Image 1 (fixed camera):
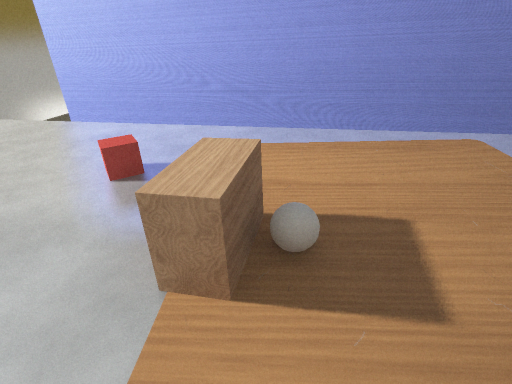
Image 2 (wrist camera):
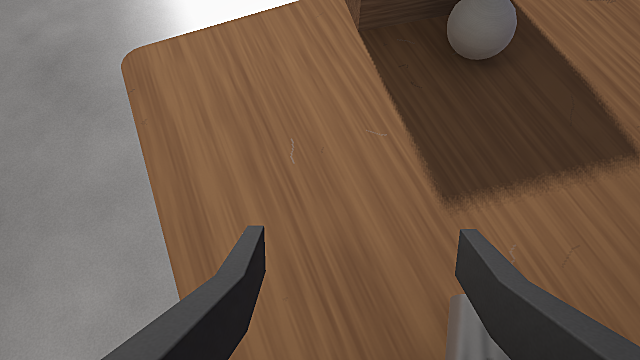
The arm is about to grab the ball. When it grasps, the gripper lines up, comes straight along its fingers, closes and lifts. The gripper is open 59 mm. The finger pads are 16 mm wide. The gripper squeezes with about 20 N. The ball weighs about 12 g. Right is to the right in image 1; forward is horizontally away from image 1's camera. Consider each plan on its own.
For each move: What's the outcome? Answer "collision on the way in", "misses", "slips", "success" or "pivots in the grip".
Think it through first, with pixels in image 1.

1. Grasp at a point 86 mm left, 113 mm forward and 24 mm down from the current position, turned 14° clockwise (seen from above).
Open fingertips: [261, 252] and [316, 211]
Their height above the table: 19 mm
Way in: clear.
The fingers overlap it by 12 mm from their tips.
Width at the pads: 31 mm
Once gripped, the pads press on it about 15° from head-on.
Weight: about 12 g
Center of mass: [294, 226]
The pads can hold that.
Answer: success

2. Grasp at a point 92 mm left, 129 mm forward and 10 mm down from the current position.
Open fingertips: [258, 221] and [295, 183]
Their height above the table: 33 mm
Way in: clear.
The fingers overlap it by 8 mm from their tips.
They meet a corner or a slope.
That's too steep for friction to hold.
Answer: slips

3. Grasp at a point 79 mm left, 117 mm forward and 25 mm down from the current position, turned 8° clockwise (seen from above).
Open fingertips: [276, 251] and [320, 208]
Their height above the table: 18 mm
Way in: clear.
The fingers overlap it by 12 mm from their tips.
Width at the pads: 31 mm
Once gripped, the pads press on it about 15° from head-on.
Weight: about 12 g
Center of mass: [294, 226]
The pads can hold that.
Answer: success
